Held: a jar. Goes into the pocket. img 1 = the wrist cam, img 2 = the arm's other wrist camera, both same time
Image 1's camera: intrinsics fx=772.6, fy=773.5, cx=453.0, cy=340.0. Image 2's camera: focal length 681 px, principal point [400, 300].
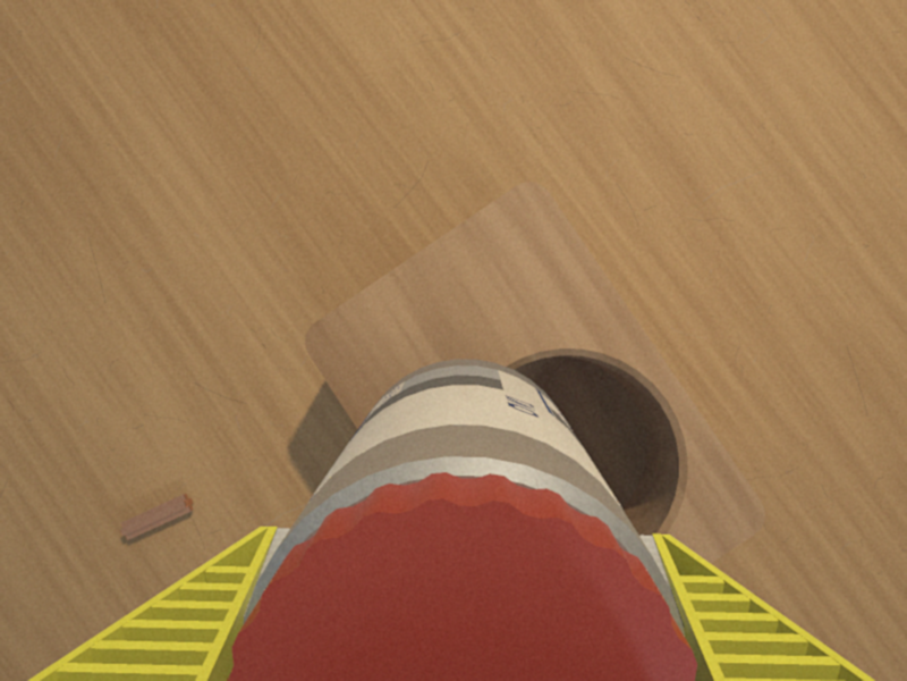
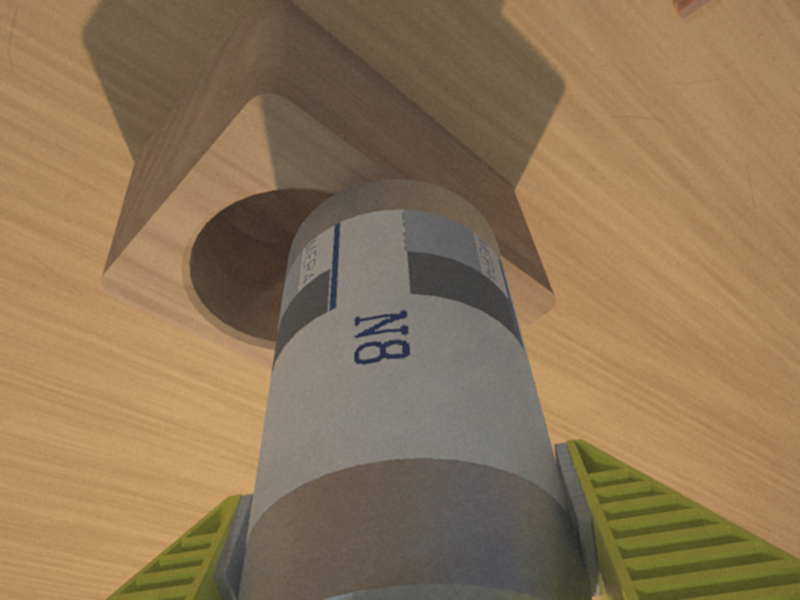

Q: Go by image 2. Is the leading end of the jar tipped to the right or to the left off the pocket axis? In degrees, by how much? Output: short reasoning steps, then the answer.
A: Leading end at [394, 268]
50 mm back along its center line: [401, 391]
If it were straight, that would be at [415, 404]
The difference has a component of 14.1 px to the left
At about 4.07 px/mm, that's 14.1 / 4.07 = 3.5 mm
Its tail end leans asin(3.5 / 50) = 4° that way, so its leading end points to the right
So: right, 4 degrees

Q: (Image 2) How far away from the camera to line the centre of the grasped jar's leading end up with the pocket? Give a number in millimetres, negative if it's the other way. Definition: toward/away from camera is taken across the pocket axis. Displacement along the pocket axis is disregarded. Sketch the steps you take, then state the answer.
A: Leading end at [394, 268], pocket at [297, 278]
Gap along the axis ≈ 5.4 mm
Pushed straight in, it lands at [392, 256]
Its miss has a component of 14.9 px nearer to the camera
Scale that way ≈ 2.42 px/mm
Offset = 14.9 / 2.42 = 6.2 mm
So: 6.2

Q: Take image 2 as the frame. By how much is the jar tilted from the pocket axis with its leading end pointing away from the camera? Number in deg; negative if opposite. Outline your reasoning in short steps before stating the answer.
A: If it were straight, the jar would be seen about 43° from end-on
It's seen about 37° from end-on
Its tail end leans 43 - 37 = 6° nearer to the camera, so its leading end points further from the camera
So: 6

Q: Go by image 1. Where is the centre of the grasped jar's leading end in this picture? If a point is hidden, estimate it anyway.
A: [465, 466]

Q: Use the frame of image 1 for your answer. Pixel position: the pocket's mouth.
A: [568, 465]

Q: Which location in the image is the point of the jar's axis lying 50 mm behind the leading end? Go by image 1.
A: [464, 522]

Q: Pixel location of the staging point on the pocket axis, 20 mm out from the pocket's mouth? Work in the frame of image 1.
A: [575, 475]

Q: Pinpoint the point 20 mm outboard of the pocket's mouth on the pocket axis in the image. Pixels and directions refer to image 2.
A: [297, 326]

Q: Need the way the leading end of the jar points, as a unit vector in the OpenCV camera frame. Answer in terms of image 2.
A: [-0.04, -0.63, 0.77]

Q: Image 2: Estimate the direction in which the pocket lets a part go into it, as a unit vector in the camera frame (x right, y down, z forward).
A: [-0.11, -0.71, 0.70]

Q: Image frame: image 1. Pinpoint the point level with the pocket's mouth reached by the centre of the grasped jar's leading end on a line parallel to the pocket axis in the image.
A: [465, 463]

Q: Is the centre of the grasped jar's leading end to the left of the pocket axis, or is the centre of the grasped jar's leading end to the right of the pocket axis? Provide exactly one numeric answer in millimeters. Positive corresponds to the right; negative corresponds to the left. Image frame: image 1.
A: -30.1

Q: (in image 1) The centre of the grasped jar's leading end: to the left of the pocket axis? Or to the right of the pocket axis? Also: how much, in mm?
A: left, 30.1 mm
